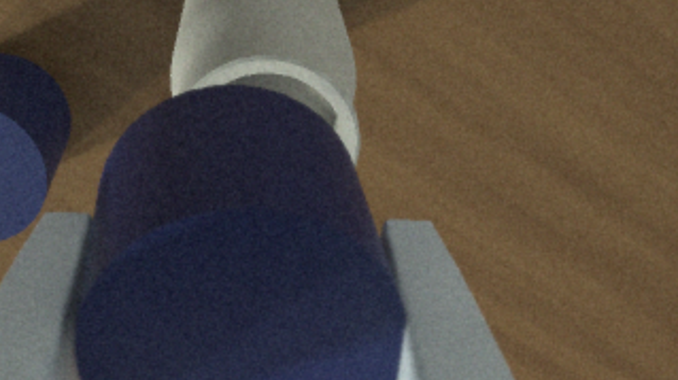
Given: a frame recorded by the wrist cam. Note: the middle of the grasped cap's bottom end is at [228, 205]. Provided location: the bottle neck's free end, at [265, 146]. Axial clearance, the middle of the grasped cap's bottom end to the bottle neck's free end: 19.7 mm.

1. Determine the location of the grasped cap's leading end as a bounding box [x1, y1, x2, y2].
[98, 84, 357, 312]
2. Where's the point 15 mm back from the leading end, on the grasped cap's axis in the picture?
[234, 271]
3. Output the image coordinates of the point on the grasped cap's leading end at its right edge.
[358, 201]
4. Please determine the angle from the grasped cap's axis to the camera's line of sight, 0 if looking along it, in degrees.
29
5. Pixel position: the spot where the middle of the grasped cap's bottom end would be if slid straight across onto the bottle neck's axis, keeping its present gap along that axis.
[268, 213]
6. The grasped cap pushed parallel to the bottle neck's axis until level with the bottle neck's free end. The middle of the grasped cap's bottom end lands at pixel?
[231, 138]
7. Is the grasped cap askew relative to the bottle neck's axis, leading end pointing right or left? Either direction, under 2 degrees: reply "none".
Left
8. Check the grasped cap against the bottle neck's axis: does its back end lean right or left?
Right
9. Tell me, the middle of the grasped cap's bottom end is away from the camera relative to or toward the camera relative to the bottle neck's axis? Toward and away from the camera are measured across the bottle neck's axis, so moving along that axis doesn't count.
Toward
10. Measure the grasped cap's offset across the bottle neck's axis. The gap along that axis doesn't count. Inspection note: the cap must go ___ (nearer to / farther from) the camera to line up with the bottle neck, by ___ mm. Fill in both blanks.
Farther from, 1 mm
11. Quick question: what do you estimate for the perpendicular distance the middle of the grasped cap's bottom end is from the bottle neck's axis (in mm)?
5
